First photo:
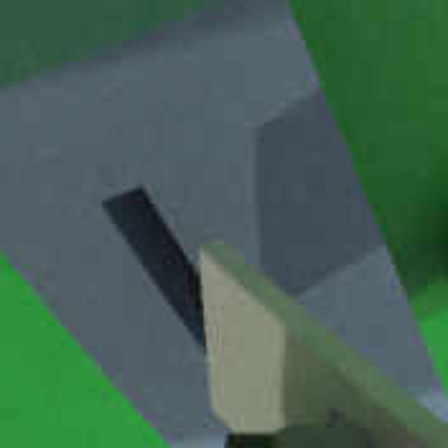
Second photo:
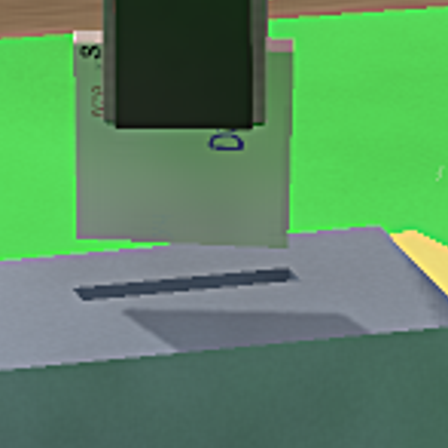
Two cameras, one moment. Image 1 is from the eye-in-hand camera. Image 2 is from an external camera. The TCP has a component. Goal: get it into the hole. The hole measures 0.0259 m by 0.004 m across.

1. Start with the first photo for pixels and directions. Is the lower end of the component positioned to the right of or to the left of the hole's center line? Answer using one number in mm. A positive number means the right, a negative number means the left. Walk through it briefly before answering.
Leading end at (213, 330), hole at (177, 279)
Gap along the axis ≈ 6.5 mm
Pushed straight in, it lands at (201, 278)
Its miss has a component of 23.7 px to the right
Scale that way ≈ 10.67 px/mm
Offset = 23.7 / 10.67 = 2.2 mm
Answer: 2.2

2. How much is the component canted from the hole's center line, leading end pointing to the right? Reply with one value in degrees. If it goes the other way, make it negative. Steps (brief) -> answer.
Leading end at (213, 330)
10 mm back along its center line: (287, 399)
If it were straight, that would be at (236, 420)
The difference has a component of 55.0 px to the right
At about 12.13 px/mm, that's 55.0 / 12.13 = 4.5 mm
Its back end leans asin(4.5 / 10) = 27° that way, so its leading end points to the left
Answer: -27

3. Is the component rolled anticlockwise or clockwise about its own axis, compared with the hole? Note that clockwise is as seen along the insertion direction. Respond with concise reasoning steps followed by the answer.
Across its leading end, its midline runs from (204, 336) to (223, 325)
Matched to the hole, that would run from (205, 338) to (222, 323)
So it's rolled about 19° clockwise
Answer: Clockwise

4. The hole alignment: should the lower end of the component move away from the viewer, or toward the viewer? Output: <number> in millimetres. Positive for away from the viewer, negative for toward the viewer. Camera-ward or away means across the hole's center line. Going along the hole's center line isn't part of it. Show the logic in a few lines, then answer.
The first photo: leading end at (213, 330), hole at (177, 279)
The second photo: leading end at (182, 238), hole at (186, 284)
Let g be the gap along the axis, d the offset away from the first photo's camera, and s the offset to the right in the first photo
s ≈ 2.2 mm
In the first photo it looks 5.3 mm out along the axis: 0.76 g + 0.65 d - 0.01 s = 5.3
In the second photo it looks -0.5 mm across the axis (right is positive): -1.0 d + 0.06 s = -0.5
Solving: g = 6.5 mm, d = 0.6 mm
Answer: -0.6
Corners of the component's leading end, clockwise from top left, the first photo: (197, 246), (218, 235), (227, 397), (210, 408)
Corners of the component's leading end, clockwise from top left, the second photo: (77, 226), (288, 235), (288, 249), (76, 240)
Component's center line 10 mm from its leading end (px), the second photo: (182, 178)
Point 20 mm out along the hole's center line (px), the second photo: (186, 118)
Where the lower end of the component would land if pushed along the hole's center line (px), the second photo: (182, 291)
